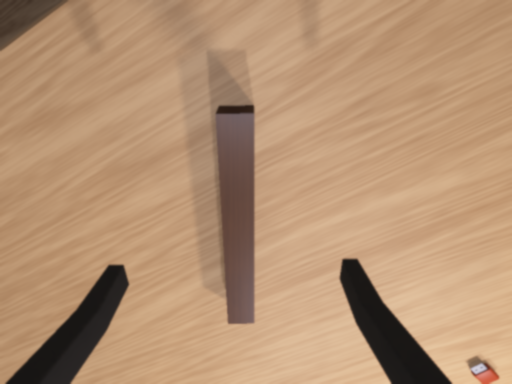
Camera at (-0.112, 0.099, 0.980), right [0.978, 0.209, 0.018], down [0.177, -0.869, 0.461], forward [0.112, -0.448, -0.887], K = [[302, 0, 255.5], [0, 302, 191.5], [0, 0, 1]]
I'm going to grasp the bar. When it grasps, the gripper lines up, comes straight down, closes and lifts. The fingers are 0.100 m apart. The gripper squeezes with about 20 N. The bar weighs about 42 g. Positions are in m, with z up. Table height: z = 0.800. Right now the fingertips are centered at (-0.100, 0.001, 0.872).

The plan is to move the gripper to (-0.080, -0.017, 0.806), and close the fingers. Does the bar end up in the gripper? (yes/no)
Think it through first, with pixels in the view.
Open fingertips: (189, 231) and (333, 228)
Their height above the table: 0.006 m
Way in: clear.
The fingers overlap it by 0.015 m from their tips.
Width at the pads: 0.020 m
Once gripped, the pads press on it head-on.
Weight: about 42 g
Center of mass: (239, 229), 0.004 m horizontally from the middle of where it's gripped
The pads can hold that.
Answer: yes

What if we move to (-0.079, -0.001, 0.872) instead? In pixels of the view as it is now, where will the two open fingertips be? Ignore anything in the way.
(171, 284) and (380, 279)

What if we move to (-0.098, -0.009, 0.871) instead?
(131, 288) and (337, 283)

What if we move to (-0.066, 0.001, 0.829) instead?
(209, 233) and (373, 229)

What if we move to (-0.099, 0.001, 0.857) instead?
(138, 254) and (333, 249)
